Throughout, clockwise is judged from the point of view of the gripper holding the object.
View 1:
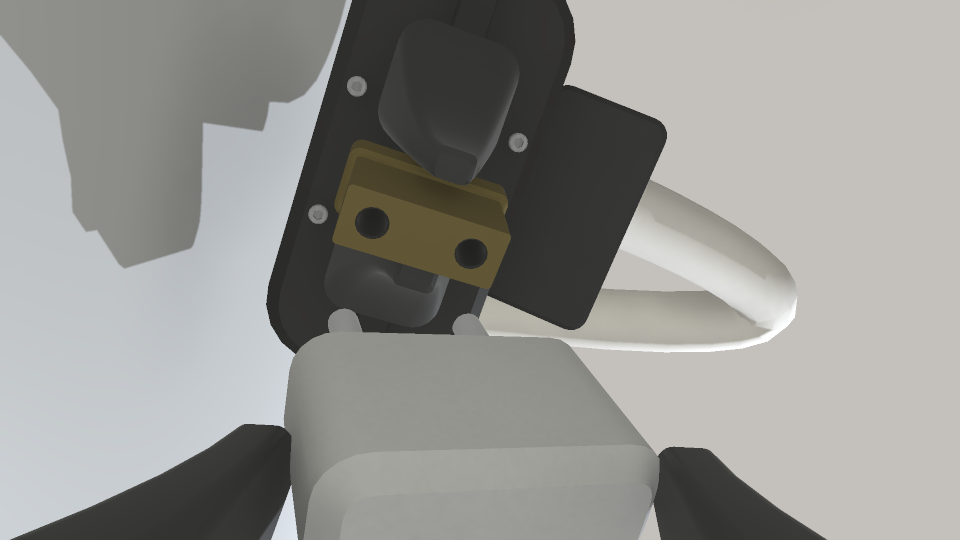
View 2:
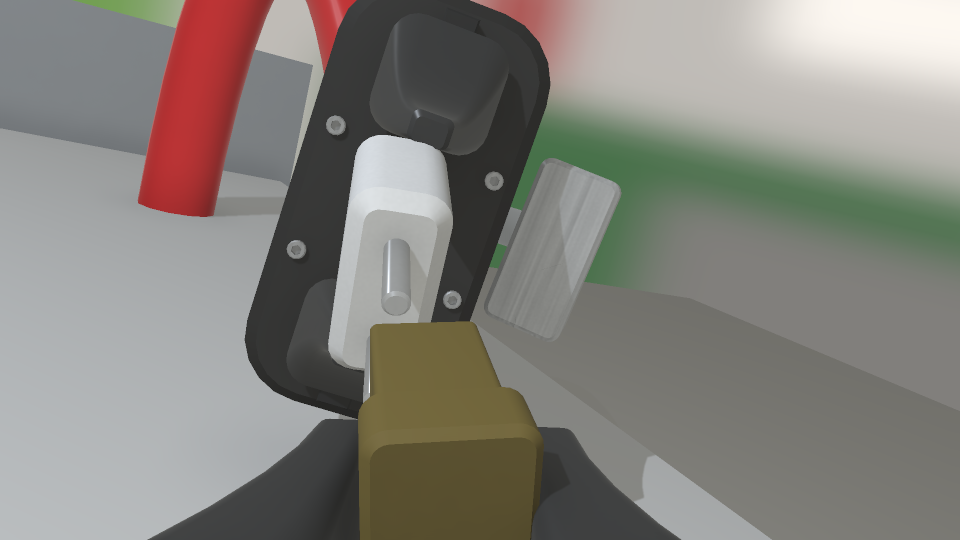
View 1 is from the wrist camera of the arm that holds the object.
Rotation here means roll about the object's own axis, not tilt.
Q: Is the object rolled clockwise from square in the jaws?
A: Yes

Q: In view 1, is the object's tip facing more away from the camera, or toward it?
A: Away

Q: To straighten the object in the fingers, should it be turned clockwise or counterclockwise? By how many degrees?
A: Counterclockwise, 10.1°
